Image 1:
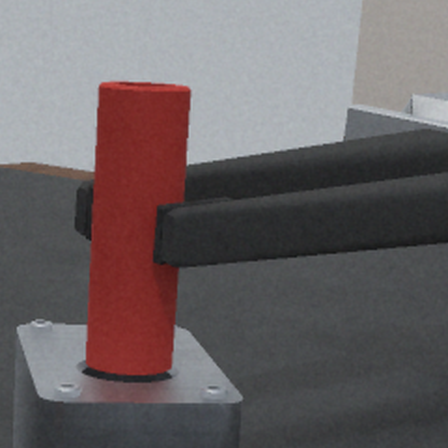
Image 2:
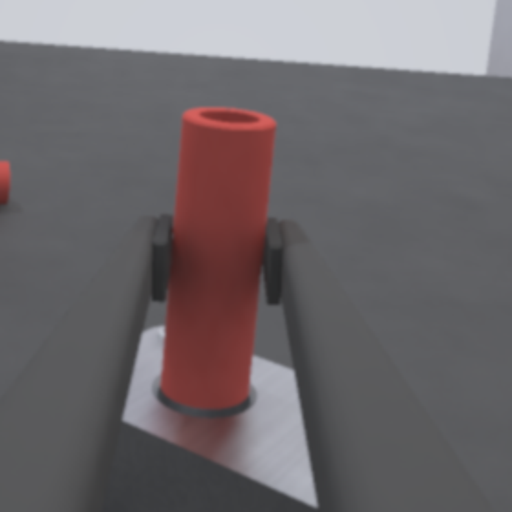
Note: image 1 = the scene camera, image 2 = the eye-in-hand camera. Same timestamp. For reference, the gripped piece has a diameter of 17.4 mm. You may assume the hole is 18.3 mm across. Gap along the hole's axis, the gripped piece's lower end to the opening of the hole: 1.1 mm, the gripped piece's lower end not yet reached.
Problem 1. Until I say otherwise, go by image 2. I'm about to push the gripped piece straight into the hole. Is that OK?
Yes. It's lined up and straight, so slide it straight in.
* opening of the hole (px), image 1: x=127, y=369
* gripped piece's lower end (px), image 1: x=128, y=363
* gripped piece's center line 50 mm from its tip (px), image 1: x=143, y=104
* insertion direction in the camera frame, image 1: [-0.04, 0.94, 0.35]
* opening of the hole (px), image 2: x=204, y=390
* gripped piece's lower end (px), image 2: x=204, y=385
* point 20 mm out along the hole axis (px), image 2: x=213, y=293
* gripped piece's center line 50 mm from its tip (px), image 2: x=227, y=135
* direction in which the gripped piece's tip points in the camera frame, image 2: [-0.09, 0.98, 0.17]
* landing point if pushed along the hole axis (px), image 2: x=204, y=391
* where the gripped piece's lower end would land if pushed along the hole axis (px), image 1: x=128, y=369
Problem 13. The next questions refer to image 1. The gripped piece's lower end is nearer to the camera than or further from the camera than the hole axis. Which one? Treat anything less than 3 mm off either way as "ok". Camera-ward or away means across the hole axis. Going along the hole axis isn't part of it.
ok
